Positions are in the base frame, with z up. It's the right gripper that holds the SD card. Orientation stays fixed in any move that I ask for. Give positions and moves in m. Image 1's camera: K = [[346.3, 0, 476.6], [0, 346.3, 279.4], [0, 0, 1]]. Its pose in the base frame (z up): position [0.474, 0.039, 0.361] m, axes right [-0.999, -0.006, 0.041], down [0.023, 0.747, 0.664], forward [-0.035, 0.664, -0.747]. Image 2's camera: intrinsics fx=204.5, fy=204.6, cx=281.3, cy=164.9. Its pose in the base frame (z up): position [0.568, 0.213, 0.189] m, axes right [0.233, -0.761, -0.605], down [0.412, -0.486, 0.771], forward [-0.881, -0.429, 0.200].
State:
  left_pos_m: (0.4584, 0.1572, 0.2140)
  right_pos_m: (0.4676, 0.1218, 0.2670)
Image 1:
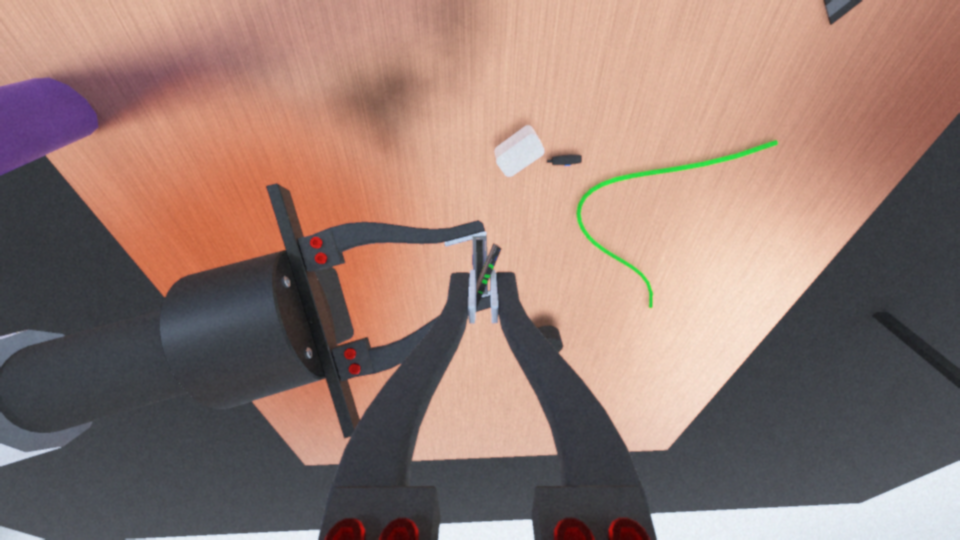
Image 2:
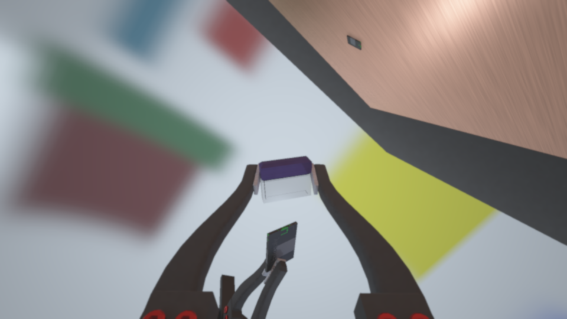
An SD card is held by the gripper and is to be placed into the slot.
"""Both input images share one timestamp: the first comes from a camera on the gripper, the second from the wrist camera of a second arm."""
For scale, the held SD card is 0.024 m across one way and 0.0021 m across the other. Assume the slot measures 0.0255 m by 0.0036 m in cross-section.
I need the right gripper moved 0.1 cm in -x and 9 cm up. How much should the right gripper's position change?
(-0.0010, 0.0000, 0.0900)
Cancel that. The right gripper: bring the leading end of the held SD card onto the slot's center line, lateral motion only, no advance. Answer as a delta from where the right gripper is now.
(0.0011, -0.0020, -0.0017)
